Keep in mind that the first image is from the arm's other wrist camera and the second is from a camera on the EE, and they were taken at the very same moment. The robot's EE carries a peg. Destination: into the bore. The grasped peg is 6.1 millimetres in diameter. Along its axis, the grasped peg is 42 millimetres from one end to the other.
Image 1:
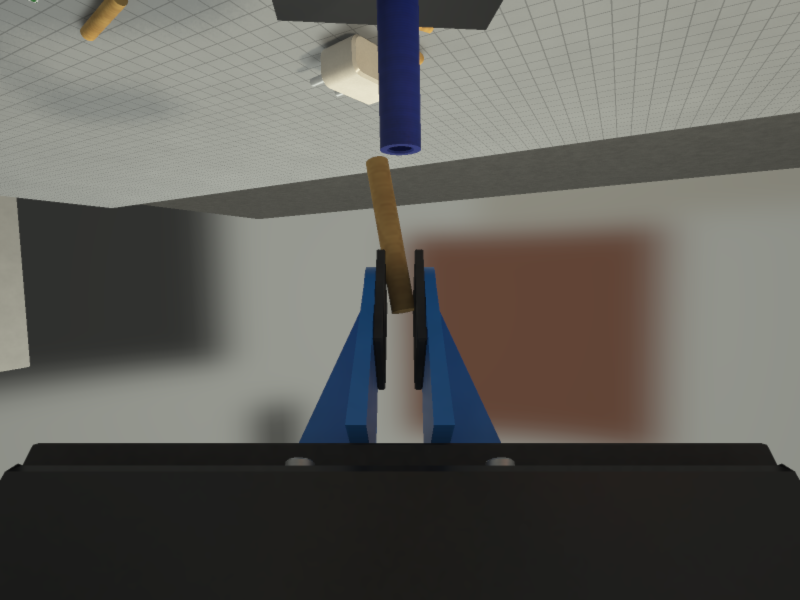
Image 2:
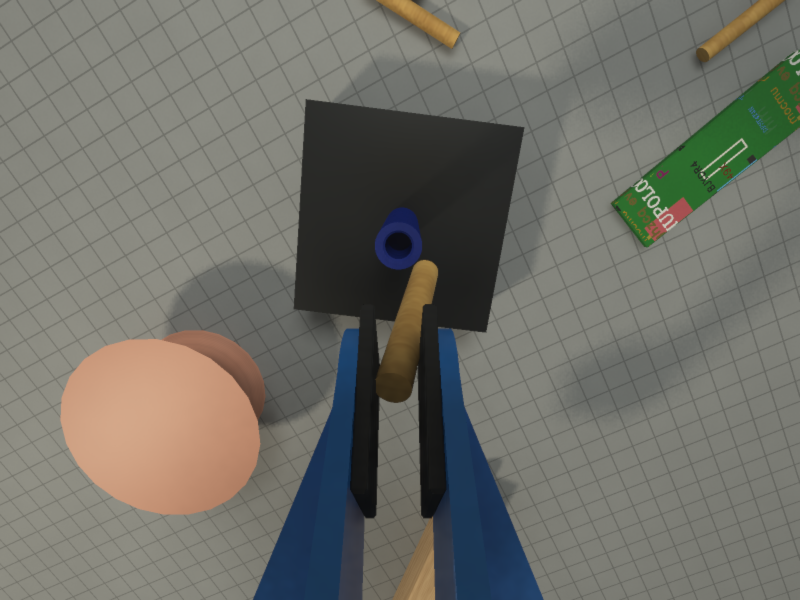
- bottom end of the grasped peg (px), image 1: (376, 162)
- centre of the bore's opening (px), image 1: (400, 149)
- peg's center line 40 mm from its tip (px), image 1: (402, 305)
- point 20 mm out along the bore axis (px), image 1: (402, 221)
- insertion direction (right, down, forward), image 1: [-0.02, -1.00, -0.07]
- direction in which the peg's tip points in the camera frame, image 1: [-0.17, -0.97, 0.18]
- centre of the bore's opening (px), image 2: (398, 246)
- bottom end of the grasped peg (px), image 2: (425, 271)
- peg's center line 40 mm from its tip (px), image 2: (394, 381)
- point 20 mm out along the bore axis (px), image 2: (396, 261)
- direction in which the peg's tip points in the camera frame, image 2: [0.17, -0.49, 0.85]
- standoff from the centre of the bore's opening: 5 mm
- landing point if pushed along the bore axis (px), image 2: (424, 268)
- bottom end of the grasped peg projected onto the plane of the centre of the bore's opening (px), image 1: (376, 144)
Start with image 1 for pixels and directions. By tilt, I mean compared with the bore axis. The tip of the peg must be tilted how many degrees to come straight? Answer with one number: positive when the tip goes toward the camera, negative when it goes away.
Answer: +15°
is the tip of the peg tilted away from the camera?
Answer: yes
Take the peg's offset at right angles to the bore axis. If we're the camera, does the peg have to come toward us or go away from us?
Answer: away from us
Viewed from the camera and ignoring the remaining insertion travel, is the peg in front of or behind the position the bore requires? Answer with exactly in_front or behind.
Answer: in_front
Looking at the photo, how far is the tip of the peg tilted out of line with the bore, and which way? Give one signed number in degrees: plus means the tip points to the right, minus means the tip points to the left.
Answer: -9°
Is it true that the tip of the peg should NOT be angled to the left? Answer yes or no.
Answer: yes
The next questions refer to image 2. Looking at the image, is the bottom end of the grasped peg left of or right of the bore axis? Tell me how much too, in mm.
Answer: right, 7 mm
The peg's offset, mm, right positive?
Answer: 7 mm
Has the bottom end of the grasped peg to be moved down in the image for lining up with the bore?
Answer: no
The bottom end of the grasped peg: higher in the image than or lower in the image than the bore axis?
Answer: lower
